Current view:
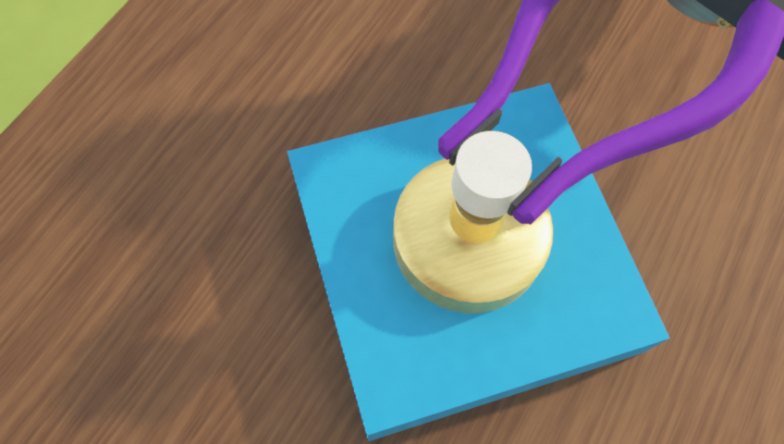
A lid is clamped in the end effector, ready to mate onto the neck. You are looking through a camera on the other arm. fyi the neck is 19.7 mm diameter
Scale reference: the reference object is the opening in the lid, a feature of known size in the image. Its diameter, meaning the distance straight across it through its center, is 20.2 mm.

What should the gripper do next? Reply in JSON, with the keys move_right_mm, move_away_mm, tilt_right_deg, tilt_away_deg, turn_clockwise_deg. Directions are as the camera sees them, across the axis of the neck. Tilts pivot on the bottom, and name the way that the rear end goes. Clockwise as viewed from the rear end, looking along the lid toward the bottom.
{"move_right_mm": 0.1, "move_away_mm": 0.0, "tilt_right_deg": 0, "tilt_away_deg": 0, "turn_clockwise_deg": 0}
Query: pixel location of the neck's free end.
(482, 199)
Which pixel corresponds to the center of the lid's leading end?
(486, 186)
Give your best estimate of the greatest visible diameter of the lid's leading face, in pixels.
71 px
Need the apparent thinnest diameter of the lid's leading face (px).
62 px
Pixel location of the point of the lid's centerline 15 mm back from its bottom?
(493, 165)
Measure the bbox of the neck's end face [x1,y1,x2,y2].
[454, 174, 510, 225]
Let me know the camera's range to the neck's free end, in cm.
23.4 cm
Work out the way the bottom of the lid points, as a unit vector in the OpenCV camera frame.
[-0.02, 0.39, 0.92]
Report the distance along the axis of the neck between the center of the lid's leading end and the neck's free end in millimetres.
10.5 mm
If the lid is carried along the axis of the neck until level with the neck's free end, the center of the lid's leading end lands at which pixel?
(481, 199)
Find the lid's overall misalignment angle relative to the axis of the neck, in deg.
0°
